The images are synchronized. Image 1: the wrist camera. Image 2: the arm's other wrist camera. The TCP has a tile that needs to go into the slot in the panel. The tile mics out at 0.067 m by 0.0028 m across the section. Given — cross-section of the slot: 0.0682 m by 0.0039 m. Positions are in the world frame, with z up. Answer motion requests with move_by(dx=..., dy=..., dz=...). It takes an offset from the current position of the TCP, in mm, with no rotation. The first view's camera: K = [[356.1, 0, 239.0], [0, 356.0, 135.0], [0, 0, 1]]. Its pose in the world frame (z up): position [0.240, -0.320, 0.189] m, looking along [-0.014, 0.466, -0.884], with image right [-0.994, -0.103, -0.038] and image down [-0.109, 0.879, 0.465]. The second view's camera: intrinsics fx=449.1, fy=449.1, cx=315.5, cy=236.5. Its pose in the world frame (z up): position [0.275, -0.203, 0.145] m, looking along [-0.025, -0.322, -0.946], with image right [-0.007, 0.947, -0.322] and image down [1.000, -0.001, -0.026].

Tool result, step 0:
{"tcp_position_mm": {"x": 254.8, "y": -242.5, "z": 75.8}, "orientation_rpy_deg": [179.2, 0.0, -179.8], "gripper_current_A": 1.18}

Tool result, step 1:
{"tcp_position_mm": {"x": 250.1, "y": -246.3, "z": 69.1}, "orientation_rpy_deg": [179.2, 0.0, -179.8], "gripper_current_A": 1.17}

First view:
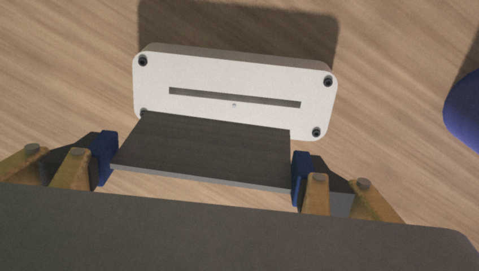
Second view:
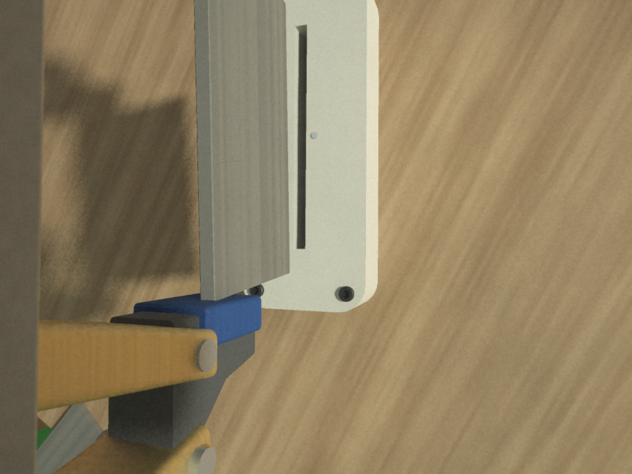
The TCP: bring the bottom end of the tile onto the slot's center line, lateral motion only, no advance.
move_by(dx=-6.7, dy=-4.0, dz=0.0)
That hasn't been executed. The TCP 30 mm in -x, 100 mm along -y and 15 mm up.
move_by(dx=-30.0, dy=-100.0, dz=15.0)
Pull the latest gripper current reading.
1.17 A
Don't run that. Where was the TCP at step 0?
{"x": 254.8, "y": -242.5, "z": 75.8}
